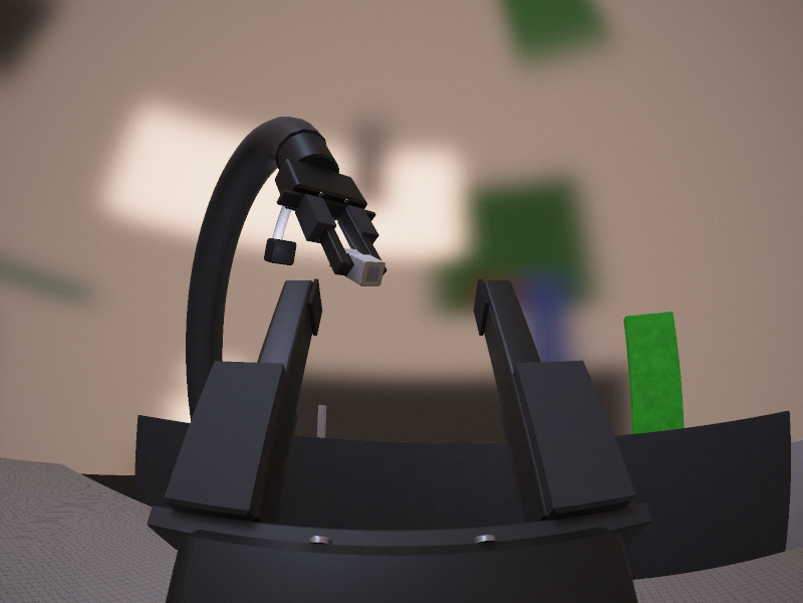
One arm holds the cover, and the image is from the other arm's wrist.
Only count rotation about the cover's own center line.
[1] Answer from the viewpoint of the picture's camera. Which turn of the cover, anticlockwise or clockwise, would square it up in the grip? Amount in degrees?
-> 6° clockwise
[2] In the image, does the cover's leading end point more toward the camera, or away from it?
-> toward
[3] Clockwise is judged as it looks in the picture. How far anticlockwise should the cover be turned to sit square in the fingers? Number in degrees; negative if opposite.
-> -6
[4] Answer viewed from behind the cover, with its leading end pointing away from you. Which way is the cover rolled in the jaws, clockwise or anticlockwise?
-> clockwise
